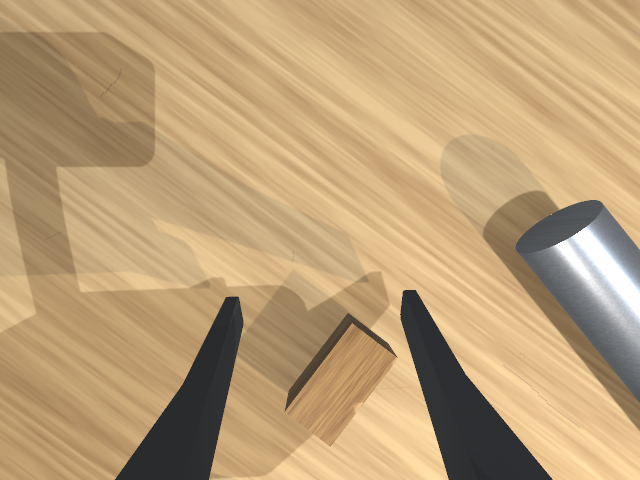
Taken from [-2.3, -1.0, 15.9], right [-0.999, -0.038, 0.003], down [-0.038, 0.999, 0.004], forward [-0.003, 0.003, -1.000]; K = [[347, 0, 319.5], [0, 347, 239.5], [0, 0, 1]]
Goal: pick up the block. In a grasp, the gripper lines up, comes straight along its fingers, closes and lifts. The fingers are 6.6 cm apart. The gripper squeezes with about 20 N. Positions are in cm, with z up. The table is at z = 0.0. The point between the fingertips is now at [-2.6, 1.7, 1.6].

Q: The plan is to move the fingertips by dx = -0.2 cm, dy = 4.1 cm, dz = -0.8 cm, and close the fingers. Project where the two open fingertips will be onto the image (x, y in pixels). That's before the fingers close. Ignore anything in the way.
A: [246, 400] and [397, 394]

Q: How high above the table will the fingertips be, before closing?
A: 0.8 cm

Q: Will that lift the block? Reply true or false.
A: true
